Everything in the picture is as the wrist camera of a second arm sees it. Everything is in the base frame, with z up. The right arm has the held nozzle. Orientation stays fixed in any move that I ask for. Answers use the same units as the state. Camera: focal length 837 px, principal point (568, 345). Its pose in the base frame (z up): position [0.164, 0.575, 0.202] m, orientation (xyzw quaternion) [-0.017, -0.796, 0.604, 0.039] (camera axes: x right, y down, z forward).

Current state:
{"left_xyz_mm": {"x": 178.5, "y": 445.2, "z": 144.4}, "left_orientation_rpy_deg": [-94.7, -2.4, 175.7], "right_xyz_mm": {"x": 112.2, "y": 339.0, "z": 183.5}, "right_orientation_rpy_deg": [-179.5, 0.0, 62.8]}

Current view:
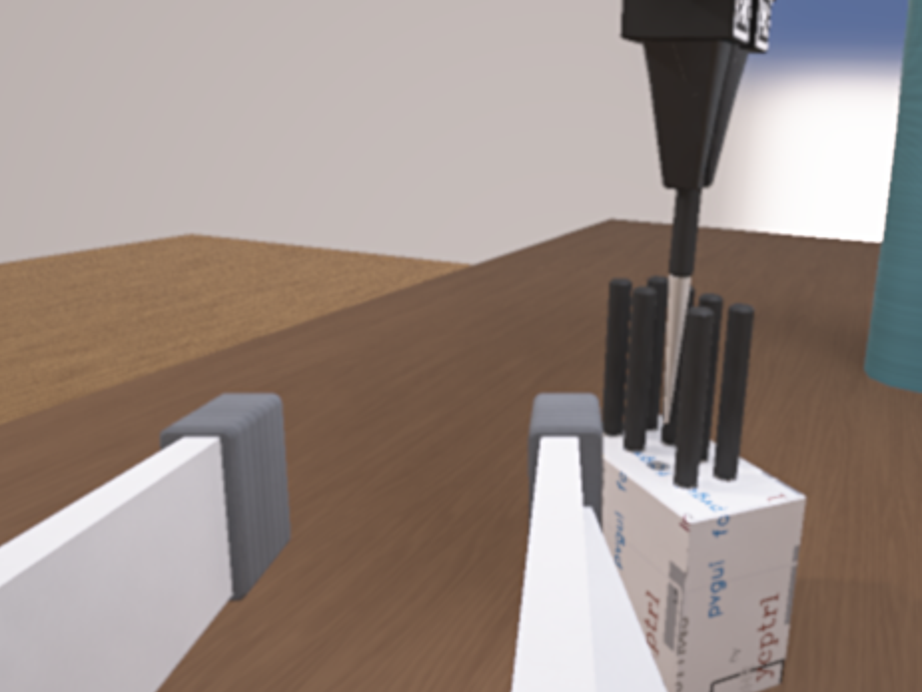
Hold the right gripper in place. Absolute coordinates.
{"x": 112.2, "y": 339.0, "z": 183.5}
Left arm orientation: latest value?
[-94.7, -2.4, 175.7]
